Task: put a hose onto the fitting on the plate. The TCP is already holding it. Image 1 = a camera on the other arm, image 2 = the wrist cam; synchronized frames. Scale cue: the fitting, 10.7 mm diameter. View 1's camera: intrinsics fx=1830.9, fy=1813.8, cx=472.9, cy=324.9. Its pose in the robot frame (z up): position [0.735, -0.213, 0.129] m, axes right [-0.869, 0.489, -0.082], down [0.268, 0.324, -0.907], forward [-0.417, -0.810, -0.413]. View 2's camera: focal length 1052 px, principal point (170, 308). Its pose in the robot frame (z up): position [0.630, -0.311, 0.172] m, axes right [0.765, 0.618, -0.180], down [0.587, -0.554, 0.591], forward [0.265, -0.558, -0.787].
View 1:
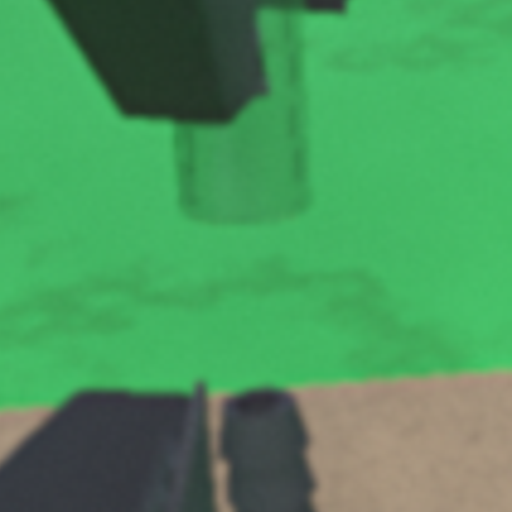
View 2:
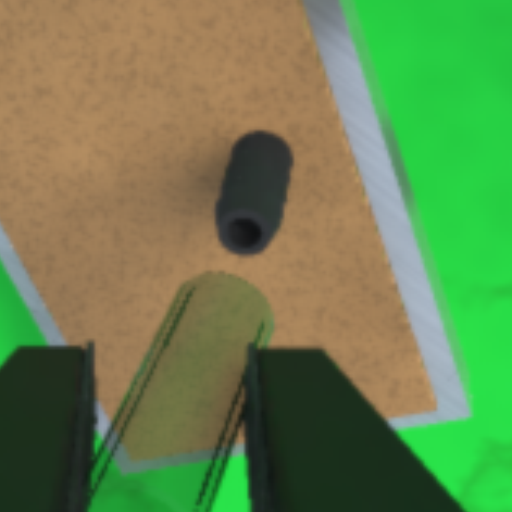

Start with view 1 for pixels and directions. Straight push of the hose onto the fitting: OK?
Not yet. Tilt the hose's tail end 4° left and 4° closer to the camera, pivoting on its leading end. Move the hose 1.7 mm left and 1.2 mm farther from the camera. Then guide it straight on.

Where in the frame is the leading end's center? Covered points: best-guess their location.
(245, 207)

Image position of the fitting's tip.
(257, 402)

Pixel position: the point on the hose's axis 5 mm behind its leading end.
(242, 161)

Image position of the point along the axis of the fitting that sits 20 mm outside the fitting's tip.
(233, 236)

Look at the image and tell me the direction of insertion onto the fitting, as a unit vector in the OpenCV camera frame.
[0.08, 0.91, 0.41]

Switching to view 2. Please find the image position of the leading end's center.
(223, 315)

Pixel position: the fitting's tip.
(244, 233)

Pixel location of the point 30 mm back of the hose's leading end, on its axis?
(159, 469)

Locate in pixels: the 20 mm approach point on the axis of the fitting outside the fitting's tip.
(225, 312)

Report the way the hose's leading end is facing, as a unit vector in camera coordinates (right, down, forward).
[0.27, -0.55, 0.79]

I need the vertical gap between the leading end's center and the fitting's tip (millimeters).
23.5 mm

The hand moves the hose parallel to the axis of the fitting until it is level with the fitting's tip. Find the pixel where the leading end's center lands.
(245, 221)

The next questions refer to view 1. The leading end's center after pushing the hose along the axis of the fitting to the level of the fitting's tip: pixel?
(274, 405)
